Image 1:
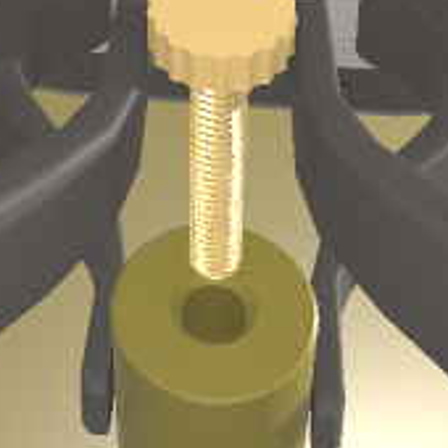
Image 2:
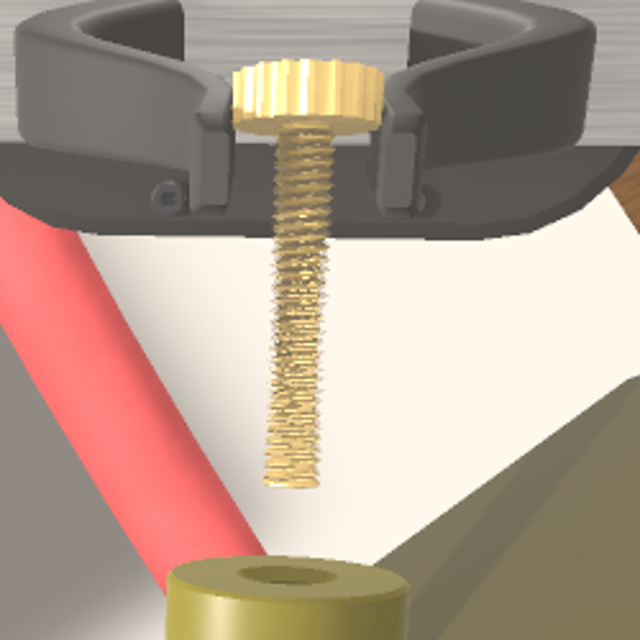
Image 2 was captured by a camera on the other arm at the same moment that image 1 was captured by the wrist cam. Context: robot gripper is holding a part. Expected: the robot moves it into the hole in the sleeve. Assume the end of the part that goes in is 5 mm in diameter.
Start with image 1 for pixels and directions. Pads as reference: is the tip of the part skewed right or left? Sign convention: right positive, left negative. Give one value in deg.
0
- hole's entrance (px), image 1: [213, 306]
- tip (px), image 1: [215, 258]
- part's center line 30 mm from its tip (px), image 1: [220, 32]
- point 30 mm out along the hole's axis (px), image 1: [219, 96]
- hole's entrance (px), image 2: [287, 574]
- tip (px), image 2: [290, 485]
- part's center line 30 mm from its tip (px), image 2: [306, 114]
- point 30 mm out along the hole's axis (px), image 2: [302, 211]
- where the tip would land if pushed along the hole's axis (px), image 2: [287, 574]
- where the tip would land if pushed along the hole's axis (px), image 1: [213, 306]
